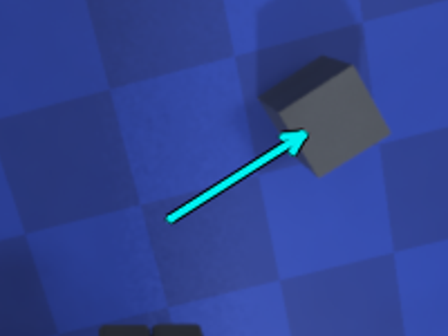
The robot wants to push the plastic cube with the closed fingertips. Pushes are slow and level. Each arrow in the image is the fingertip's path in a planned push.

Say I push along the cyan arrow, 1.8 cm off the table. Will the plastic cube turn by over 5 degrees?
No
